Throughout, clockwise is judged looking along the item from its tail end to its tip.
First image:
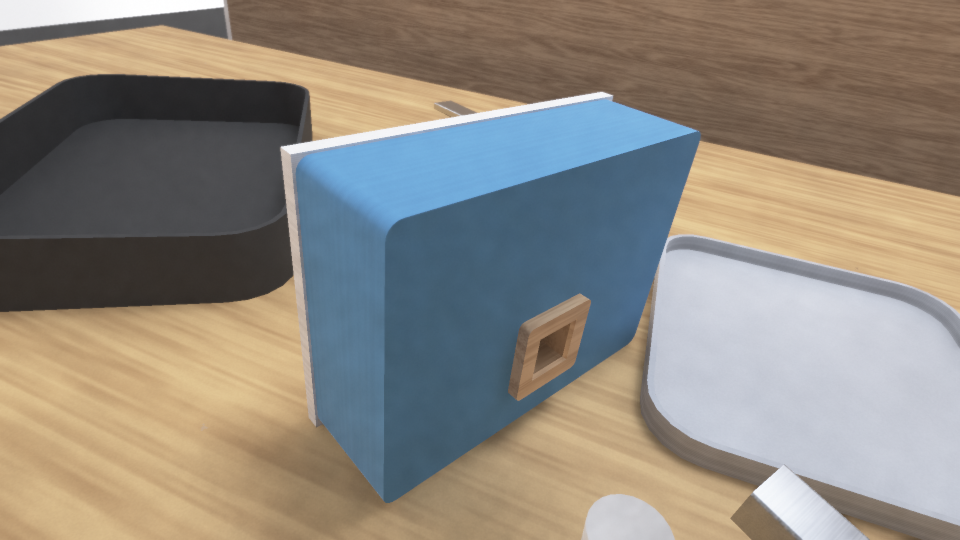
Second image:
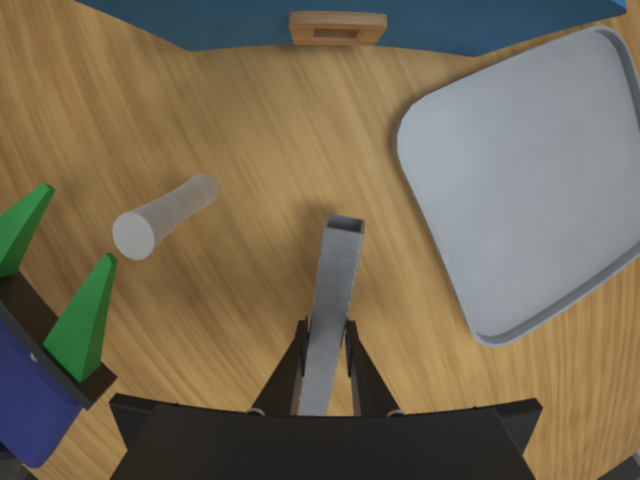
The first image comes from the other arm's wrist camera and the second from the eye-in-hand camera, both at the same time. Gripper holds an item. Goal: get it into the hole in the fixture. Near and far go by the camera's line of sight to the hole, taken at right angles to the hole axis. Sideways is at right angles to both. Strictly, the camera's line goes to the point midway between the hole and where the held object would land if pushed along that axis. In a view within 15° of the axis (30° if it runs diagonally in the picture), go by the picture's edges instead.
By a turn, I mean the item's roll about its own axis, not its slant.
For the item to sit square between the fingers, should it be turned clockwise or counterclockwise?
clockwise

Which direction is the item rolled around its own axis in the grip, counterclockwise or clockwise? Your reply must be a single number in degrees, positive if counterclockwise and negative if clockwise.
7

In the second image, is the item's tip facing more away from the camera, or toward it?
toward
